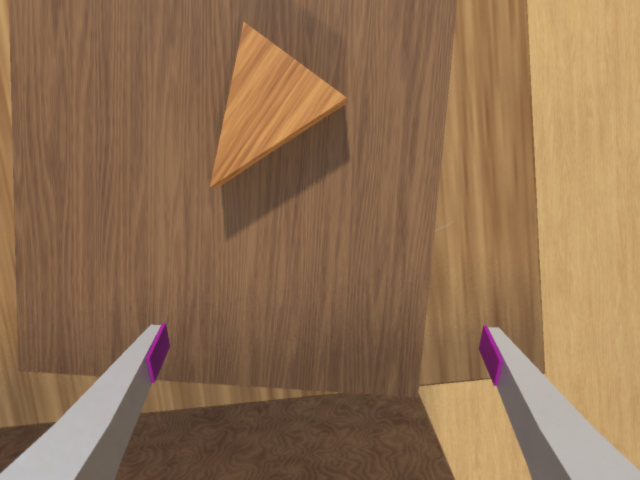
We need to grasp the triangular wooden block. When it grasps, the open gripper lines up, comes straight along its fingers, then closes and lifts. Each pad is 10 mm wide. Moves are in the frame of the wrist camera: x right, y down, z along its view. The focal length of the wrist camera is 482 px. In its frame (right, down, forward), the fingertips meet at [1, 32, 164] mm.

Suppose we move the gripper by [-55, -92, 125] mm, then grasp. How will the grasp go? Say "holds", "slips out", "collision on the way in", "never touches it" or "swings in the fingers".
holds

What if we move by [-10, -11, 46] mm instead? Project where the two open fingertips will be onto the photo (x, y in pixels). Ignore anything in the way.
[178, 289] and [422, 291]

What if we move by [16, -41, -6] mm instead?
[211, 213] and [535, 215]

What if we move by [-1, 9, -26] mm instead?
[134, 383] and [506, 386]

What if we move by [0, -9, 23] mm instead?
[186, 299] and [460, 301]
